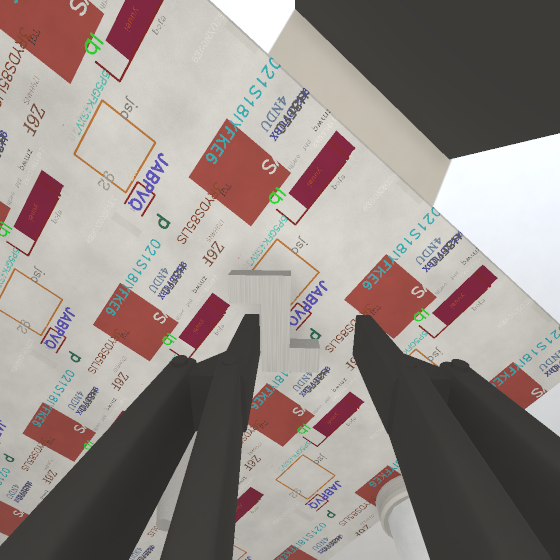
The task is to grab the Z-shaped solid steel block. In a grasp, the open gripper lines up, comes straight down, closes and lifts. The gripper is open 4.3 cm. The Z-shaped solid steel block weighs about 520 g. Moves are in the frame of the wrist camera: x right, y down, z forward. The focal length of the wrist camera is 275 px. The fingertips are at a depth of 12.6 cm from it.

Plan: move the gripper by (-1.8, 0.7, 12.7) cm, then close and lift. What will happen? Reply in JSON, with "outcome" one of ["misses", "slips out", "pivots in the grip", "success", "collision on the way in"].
{"outcome": "success"}
